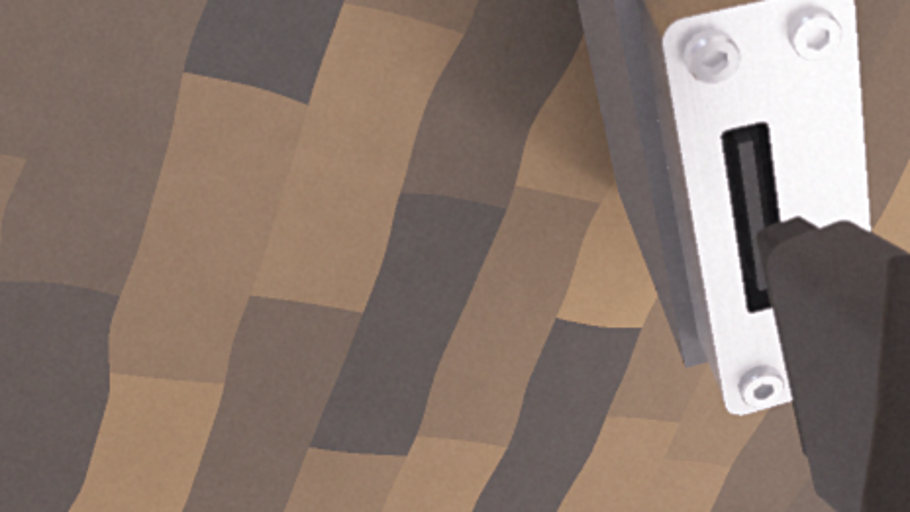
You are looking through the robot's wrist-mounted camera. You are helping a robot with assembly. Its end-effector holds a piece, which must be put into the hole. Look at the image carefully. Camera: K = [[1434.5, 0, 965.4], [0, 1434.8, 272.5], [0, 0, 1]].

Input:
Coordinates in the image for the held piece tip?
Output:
[802, 339]
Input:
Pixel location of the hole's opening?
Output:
[757, 222]
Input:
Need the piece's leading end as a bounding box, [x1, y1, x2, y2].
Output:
[753, 211, 846, 458]
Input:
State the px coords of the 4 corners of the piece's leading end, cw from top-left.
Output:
[753, 230], [802, 211], [846, 437], [803, 458]
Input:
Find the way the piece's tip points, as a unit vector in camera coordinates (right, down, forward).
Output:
[-0.57, -0.32, 0.76]
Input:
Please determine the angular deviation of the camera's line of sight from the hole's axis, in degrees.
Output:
40
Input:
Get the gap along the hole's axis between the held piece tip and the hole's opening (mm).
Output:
26.9
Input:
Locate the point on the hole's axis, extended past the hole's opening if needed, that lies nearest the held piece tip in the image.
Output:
[819, 349]
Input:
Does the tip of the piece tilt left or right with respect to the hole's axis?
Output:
Left
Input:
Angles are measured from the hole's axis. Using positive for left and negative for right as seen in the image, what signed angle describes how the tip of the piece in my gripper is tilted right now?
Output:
17°
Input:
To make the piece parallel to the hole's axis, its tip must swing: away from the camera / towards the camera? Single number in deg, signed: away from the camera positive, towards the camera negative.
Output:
-11
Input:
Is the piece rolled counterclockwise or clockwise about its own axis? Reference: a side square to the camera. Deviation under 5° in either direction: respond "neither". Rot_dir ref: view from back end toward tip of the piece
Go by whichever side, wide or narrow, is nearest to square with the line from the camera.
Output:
Clockwise
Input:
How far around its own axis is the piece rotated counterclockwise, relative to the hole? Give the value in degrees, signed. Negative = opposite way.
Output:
-1
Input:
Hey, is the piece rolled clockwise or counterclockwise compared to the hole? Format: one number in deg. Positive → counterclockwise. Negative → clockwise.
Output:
-1
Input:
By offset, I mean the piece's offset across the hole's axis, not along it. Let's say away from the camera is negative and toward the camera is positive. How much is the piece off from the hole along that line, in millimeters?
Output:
+2.8 mm
